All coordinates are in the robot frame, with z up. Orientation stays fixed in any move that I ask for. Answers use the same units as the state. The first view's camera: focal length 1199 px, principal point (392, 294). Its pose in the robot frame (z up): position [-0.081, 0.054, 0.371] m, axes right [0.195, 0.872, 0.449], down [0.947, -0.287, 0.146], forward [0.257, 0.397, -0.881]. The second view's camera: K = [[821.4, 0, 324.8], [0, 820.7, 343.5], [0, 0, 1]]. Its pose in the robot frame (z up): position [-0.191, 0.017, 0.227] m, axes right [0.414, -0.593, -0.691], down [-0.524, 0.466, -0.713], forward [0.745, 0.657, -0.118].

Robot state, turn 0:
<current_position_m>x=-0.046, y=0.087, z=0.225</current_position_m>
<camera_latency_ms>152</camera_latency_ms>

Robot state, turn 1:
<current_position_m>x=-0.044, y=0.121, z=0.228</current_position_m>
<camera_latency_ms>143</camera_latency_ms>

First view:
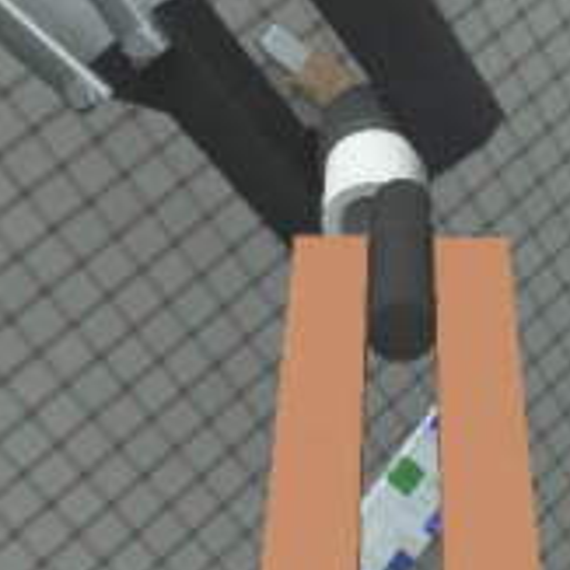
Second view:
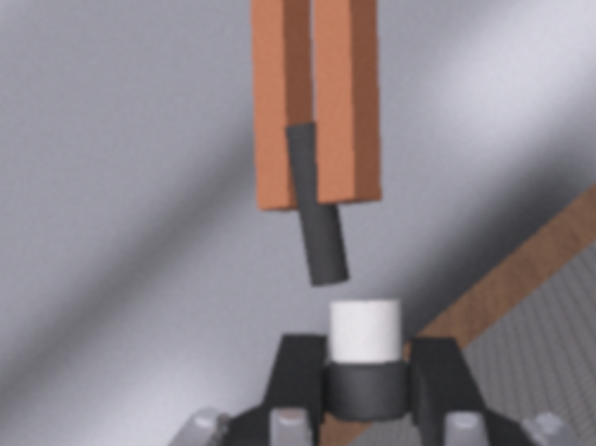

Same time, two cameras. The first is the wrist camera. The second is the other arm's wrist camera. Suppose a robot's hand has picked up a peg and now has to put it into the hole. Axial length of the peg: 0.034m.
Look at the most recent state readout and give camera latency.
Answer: 143 ms
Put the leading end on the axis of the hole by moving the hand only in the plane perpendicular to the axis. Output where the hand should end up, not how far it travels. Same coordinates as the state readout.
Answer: x=-0.039, y=0.118, z=0.222
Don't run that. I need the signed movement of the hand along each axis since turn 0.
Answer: x=0.002, y=0.034, z=0.003
